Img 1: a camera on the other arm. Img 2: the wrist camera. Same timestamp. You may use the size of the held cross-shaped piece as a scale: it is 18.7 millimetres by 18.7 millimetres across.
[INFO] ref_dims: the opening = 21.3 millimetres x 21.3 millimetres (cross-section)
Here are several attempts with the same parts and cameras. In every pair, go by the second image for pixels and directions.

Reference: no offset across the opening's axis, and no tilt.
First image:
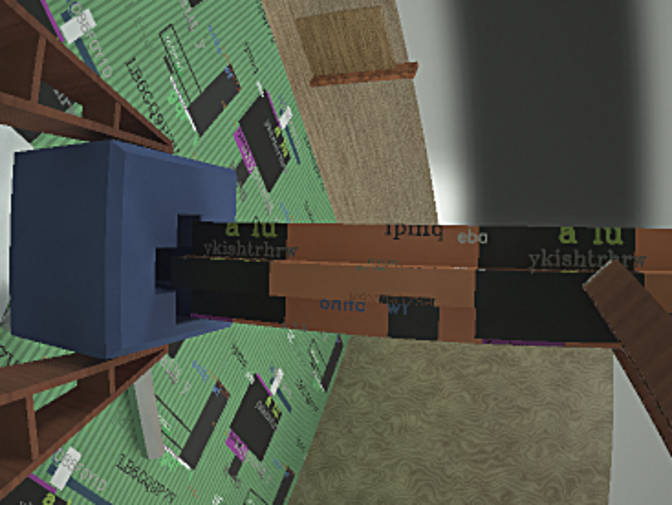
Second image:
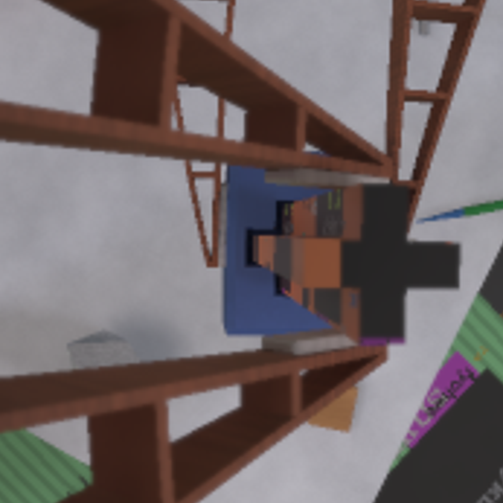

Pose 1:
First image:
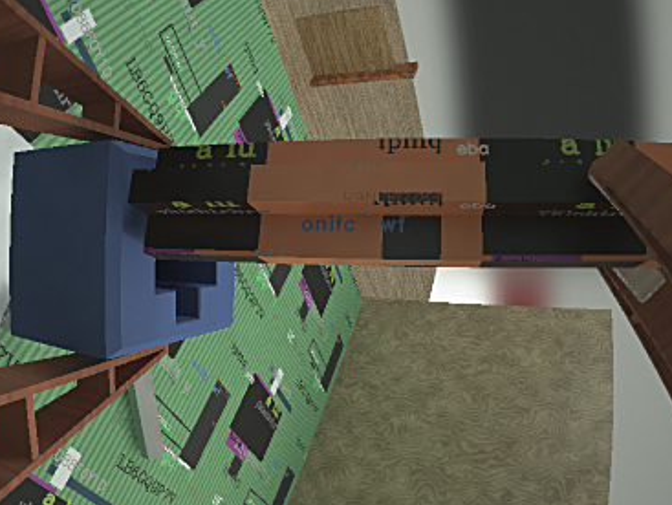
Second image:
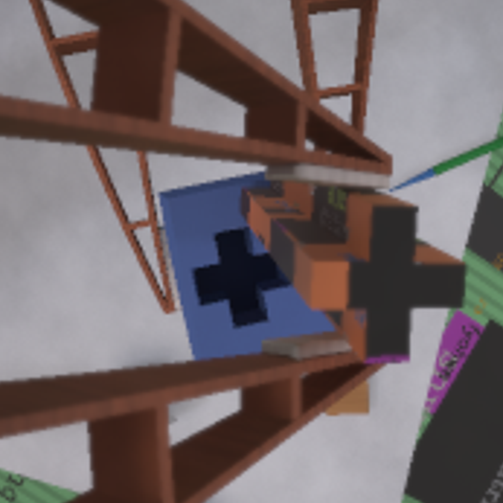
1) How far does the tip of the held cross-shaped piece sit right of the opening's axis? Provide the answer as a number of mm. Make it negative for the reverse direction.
+8.9
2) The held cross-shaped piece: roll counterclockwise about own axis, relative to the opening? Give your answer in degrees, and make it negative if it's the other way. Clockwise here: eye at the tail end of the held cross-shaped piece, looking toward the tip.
-13
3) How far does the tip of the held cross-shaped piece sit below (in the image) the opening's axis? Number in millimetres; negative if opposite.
-16.7
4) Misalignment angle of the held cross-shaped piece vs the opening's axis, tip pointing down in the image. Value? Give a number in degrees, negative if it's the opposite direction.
-8
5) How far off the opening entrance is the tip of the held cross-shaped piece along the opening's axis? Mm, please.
3.3 mm

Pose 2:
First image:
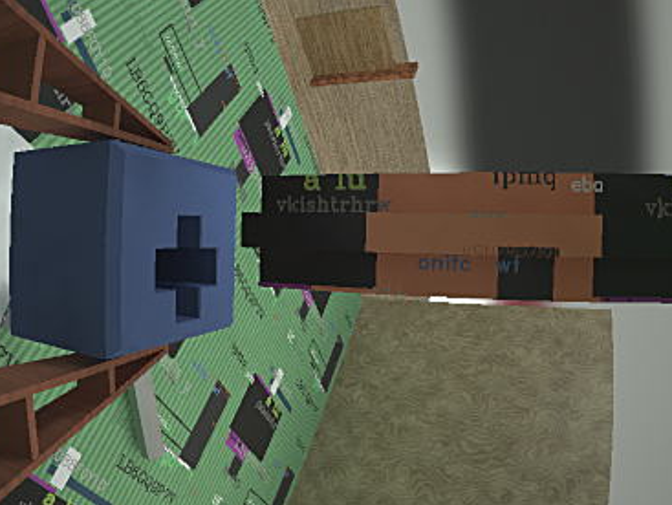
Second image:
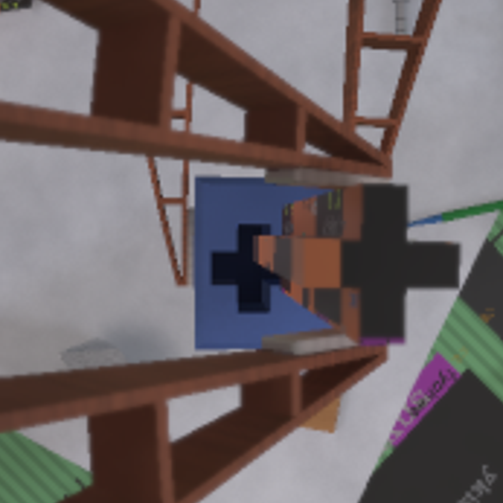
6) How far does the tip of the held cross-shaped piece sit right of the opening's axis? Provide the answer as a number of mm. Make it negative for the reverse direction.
+7.8
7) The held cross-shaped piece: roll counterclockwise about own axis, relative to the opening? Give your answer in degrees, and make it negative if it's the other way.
-1
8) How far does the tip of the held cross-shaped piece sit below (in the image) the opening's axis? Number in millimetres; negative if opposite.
-5.1
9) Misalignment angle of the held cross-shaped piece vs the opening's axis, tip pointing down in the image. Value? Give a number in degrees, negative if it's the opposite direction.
0
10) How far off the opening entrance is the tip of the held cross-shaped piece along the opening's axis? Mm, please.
20.1 mm

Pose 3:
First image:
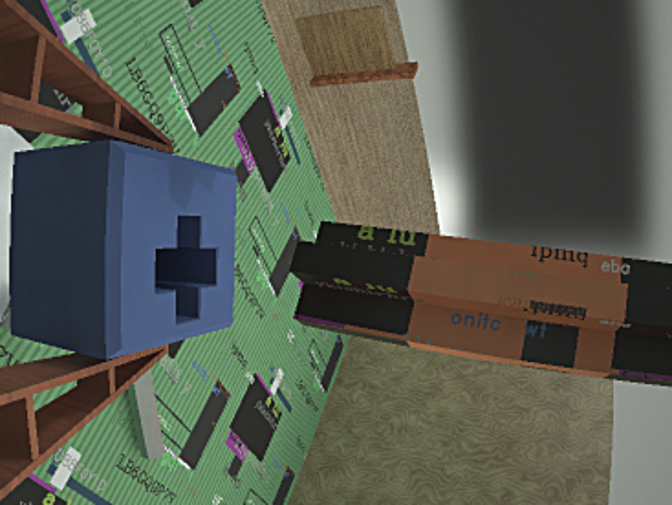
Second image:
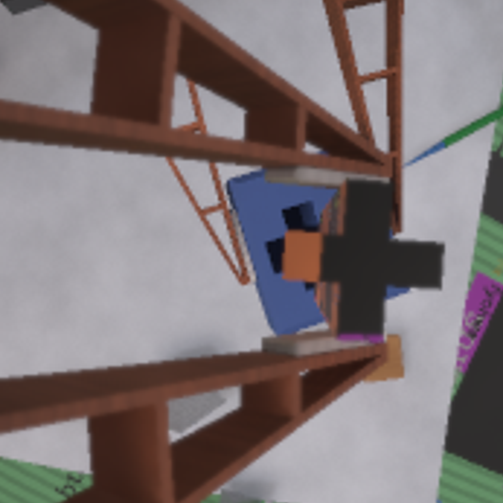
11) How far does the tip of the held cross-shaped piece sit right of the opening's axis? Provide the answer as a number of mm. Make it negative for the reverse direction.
+1.0
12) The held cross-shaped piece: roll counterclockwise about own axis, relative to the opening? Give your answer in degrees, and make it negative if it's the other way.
-22
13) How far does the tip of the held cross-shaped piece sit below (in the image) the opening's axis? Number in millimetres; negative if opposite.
+2.1
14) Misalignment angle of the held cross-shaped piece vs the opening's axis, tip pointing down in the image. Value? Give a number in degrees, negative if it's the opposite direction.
+2
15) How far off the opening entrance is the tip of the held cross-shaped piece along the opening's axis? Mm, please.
25.7 mm
